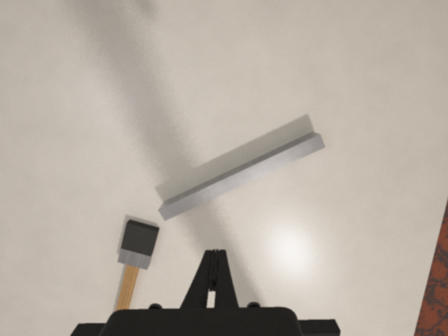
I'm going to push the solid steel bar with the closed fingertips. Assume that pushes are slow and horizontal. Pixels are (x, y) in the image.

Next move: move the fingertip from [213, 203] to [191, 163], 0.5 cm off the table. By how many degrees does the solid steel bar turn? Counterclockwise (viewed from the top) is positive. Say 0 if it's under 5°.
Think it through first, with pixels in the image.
In the image, it goes mostly up.
The center of mass is at [238, 176].
The push's line passes left of the center of mass.
Pushing up, left of the center of mass, turns it clockwise.
Answer: -25
